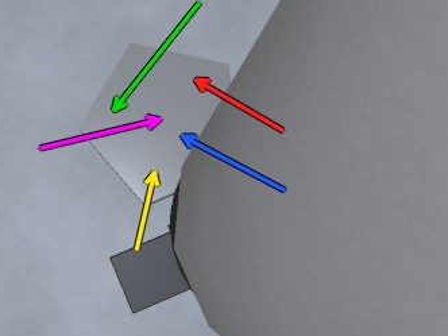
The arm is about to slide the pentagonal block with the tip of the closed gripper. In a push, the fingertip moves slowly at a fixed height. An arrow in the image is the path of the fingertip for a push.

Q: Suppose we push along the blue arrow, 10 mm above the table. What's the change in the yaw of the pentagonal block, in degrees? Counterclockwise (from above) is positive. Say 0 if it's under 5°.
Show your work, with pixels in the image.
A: The push goes from (283, 189) to (183, 136).
In the image, it goes mostly left.
The center of mass is at (164, 123).
The push's line passes through the center of mass.
Pushing left, through the center of mass, slides it with almost no turn.
Answer: 0
